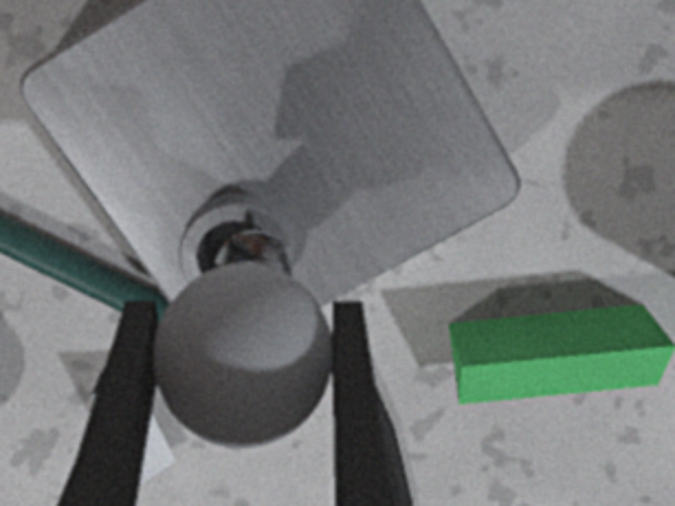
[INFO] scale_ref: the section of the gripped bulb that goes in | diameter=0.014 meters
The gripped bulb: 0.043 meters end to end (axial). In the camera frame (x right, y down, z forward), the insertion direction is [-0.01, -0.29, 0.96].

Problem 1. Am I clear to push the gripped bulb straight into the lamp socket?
No. Shift the gripped bulb 3.7 mm left and 2.7 mm to the far side. Then guide it straight in.

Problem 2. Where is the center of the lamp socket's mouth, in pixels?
[236, 257]

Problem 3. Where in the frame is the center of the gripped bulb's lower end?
[255, 263]

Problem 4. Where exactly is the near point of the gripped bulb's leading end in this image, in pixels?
[260, 229]

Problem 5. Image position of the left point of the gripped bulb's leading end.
[218, 258]

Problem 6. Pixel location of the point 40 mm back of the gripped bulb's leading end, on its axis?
[239, 392]

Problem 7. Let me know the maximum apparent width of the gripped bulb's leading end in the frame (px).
74 px

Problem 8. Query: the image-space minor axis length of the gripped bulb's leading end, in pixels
67 px

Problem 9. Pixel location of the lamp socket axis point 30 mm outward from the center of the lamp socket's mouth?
[221, 341]

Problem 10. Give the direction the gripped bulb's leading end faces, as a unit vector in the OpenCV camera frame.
[-0.01, -0.28, 0.96]

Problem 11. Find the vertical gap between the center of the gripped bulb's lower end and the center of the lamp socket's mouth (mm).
6.9 mm

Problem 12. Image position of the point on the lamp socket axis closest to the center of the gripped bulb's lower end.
[233, 274]

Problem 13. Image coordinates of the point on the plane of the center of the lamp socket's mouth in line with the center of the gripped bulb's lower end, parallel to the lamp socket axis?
[257, 247]

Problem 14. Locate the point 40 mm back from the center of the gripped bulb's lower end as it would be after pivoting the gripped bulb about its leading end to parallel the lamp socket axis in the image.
[238, 394]
